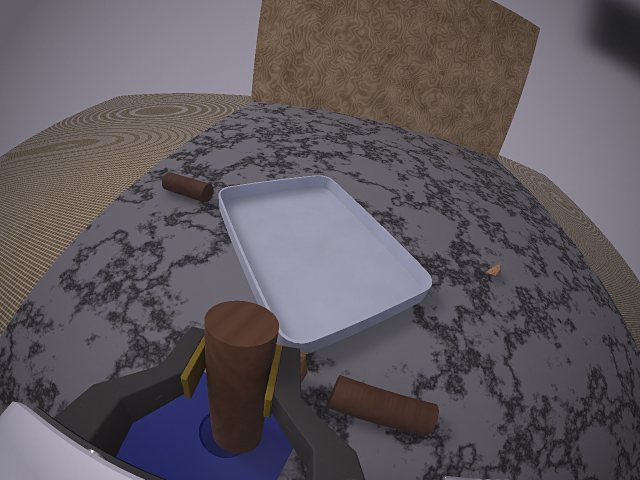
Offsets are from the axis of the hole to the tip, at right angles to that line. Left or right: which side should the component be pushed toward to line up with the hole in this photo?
left
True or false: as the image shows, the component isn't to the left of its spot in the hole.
True
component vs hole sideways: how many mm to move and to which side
7.9 mm, left
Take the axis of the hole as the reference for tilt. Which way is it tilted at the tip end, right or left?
left
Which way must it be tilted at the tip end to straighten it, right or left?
right
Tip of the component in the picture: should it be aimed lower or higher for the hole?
higher
